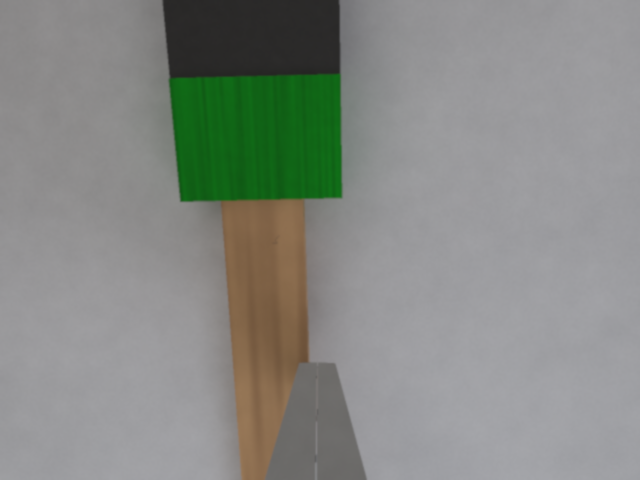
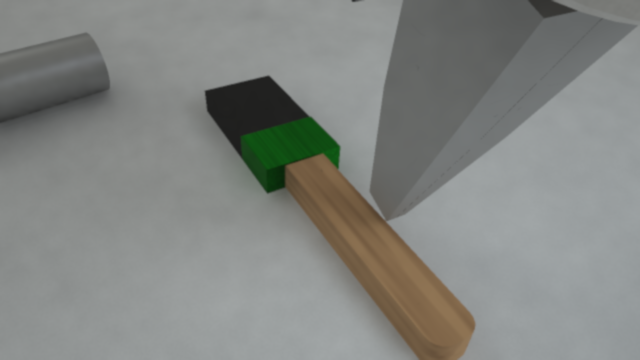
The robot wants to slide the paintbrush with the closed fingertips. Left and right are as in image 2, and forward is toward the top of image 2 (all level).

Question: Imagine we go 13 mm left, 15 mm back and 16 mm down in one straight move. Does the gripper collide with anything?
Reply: Yes.
